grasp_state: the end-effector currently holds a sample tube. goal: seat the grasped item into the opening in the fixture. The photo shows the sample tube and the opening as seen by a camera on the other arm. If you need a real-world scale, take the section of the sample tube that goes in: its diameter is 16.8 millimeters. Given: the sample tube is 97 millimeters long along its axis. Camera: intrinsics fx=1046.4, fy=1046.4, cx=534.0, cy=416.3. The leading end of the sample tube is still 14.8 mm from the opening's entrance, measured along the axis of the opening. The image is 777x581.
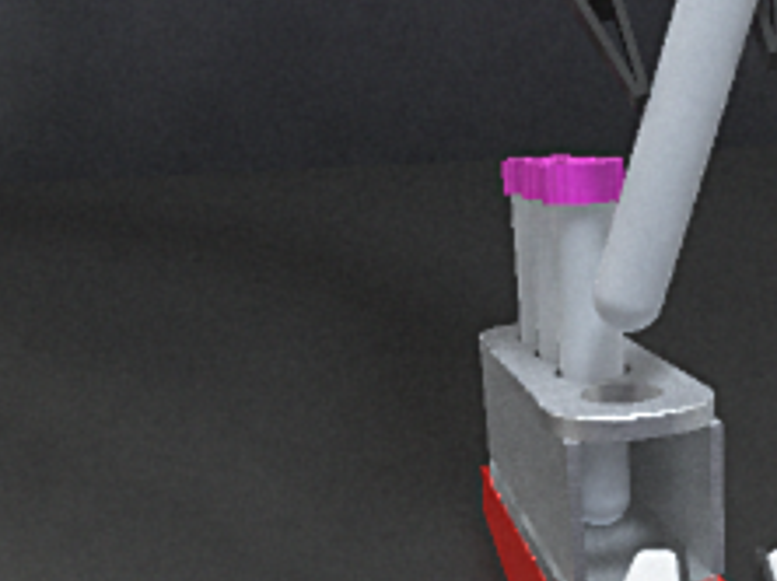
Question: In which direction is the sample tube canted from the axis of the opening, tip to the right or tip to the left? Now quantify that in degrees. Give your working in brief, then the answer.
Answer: Tip at [617, 329]
50 mm back along its center line: [680, 121]
If it were straight, that would be at [607, 113]
The difference has a component of 72.2 px to the right
At about 4.43 px/mm, that's 72.2 / 4.43 = 16.3 mm
Its rear end leans asin(16.3 / 50) = 19° that way, so its tip points to the left
So: 19 degrees left
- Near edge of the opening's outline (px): [621, 404]
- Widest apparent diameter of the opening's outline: 85 px
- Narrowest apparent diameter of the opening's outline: 21 px
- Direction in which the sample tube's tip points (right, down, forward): [-0.26, 0.92, 0.31]
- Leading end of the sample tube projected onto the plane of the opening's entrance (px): [620, 388]
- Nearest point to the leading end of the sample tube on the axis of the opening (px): [618, 332]
